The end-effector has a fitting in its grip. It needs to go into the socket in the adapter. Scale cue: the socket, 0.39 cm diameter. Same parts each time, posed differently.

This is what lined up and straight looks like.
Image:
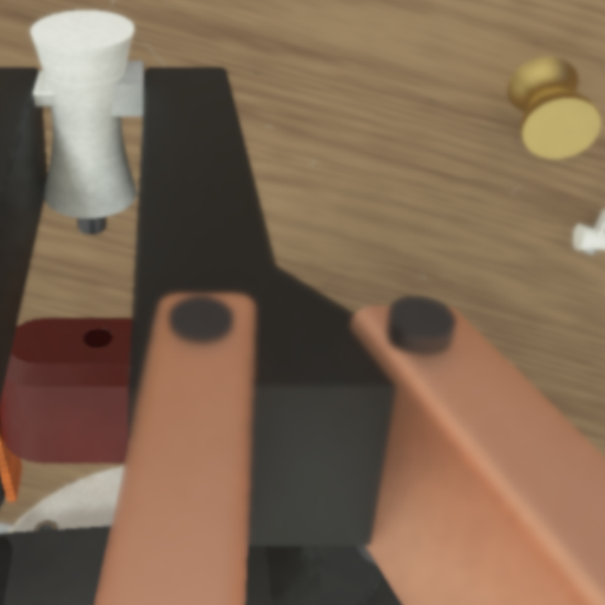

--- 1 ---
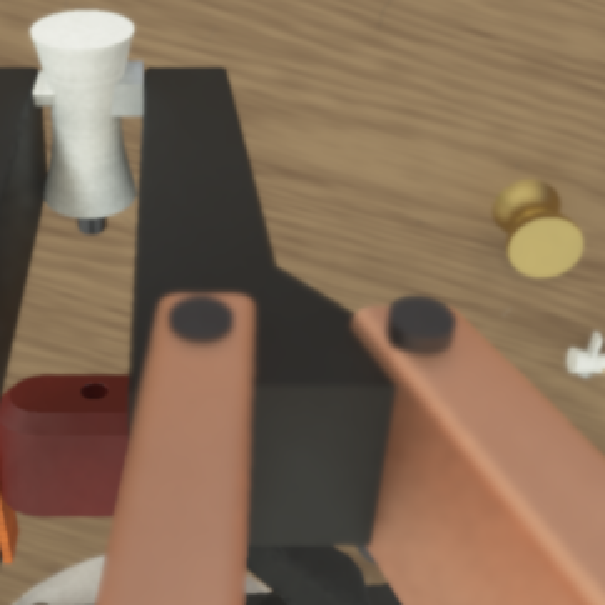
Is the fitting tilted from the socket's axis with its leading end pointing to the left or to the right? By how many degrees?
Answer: 1° right

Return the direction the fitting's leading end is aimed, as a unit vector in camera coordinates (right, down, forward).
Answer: [0.00, 0.87, 0.50]

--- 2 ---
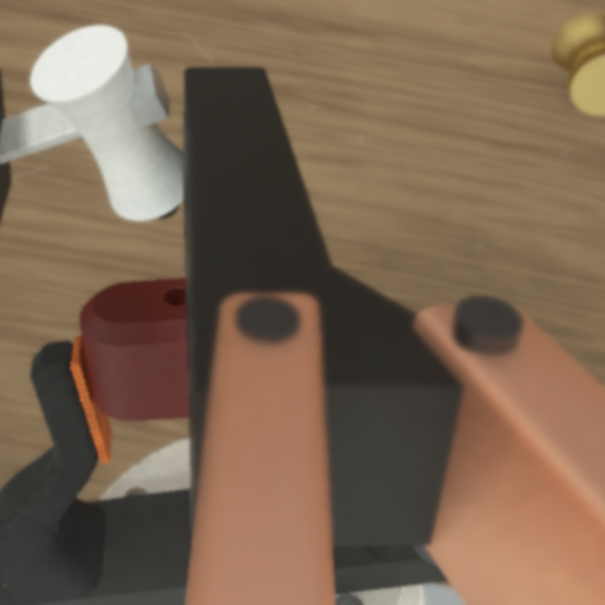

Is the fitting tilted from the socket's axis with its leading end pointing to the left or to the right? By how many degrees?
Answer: 17° right

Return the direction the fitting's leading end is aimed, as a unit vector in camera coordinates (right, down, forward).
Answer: [0.36, 0.64, 0.68]

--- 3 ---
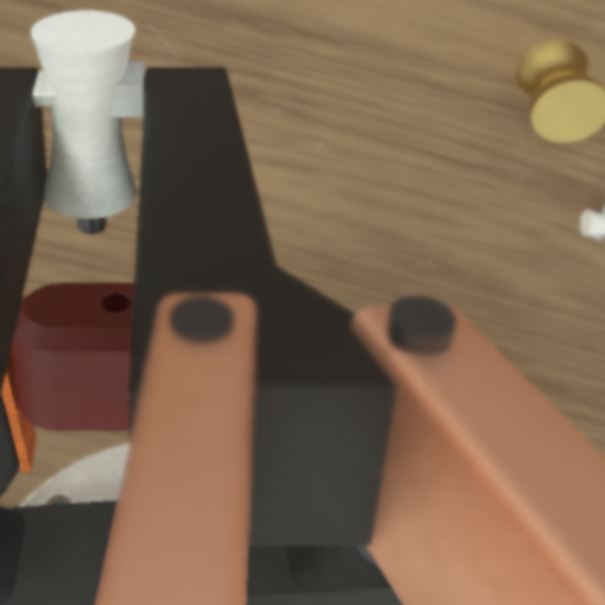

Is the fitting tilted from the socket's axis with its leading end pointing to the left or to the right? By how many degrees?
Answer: 0°

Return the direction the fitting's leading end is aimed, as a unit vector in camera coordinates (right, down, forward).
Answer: [0.00, 0.86, 0.51]

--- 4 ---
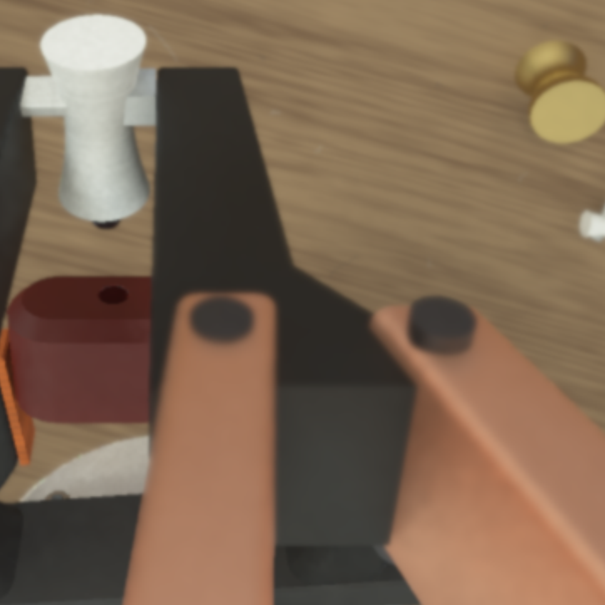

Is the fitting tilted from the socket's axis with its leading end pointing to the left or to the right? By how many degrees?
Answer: 1° right

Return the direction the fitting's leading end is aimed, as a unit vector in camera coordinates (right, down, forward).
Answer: [0.01, 0.78, 0.62]

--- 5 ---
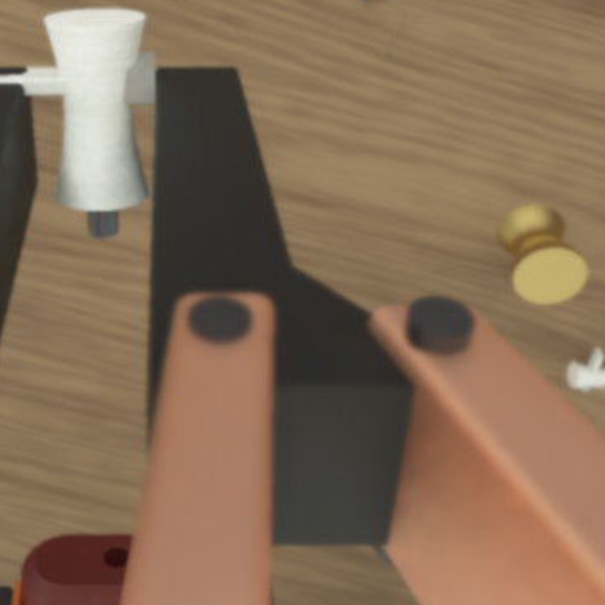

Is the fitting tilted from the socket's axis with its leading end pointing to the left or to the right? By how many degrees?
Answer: 0°

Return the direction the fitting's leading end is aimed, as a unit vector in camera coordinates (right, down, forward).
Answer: [0.01, 0.95, 0.31]

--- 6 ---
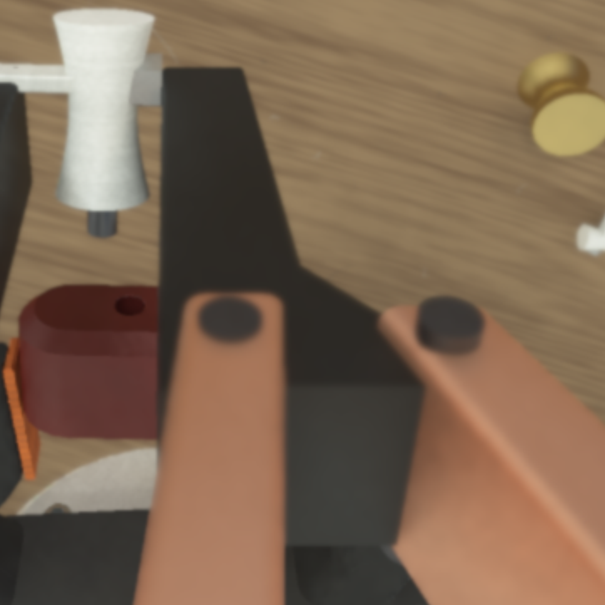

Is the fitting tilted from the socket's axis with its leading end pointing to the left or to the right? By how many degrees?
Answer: 1° left

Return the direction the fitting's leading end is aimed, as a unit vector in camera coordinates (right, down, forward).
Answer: [-0.03, 0.95, 0.31]

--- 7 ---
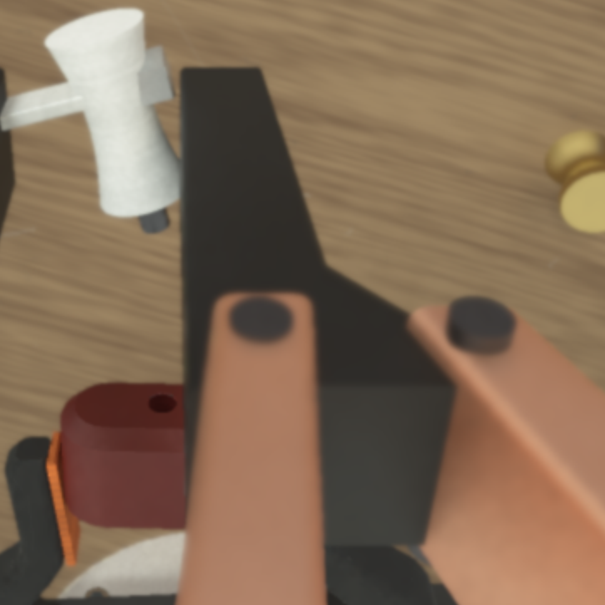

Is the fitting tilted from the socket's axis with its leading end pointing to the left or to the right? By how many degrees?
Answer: 15° right

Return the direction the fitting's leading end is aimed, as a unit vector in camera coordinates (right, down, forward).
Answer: [0.26, 0.87, 0.41]
